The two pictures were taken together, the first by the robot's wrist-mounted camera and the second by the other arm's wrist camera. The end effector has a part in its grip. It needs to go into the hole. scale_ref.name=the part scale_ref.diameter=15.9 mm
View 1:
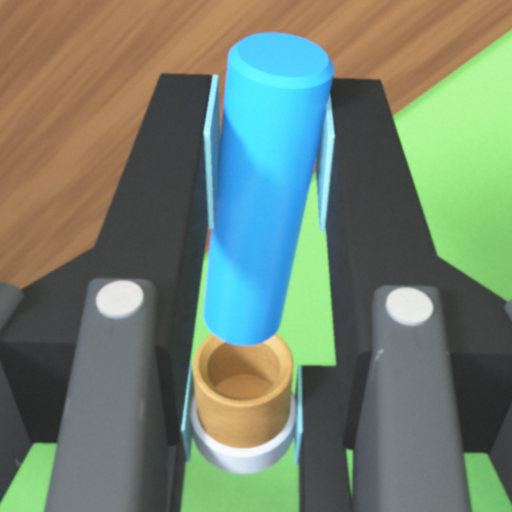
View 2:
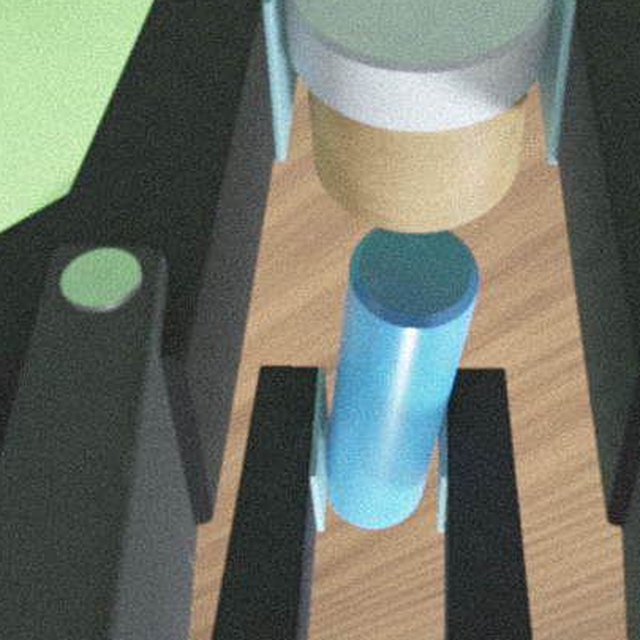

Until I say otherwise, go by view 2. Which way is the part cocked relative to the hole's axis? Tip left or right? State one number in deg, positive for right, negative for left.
6
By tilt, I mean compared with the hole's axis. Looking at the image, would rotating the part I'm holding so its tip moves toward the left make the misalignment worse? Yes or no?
No
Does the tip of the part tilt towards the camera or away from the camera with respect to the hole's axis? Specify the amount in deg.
0°
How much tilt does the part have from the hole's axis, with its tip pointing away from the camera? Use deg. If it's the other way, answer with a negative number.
0
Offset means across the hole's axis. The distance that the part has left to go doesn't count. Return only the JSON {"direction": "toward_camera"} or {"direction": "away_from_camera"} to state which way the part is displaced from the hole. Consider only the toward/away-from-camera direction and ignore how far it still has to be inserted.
{"direction": "toward_camera"}
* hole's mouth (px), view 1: (243,361)
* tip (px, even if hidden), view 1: (242,317)
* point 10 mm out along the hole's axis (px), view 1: (243,332)
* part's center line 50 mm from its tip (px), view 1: (274,107)
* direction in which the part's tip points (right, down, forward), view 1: [-0.13, 0.77, 0.63]
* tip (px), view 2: (415,266)
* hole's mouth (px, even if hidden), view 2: (416,151)
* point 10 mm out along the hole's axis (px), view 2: (415,207)
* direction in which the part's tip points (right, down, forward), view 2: [0.14, -0.68, -0.72]
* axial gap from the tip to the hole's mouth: 18.0 mm
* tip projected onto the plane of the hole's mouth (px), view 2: (417,170)
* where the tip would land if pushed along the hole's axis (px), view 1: (242,371)
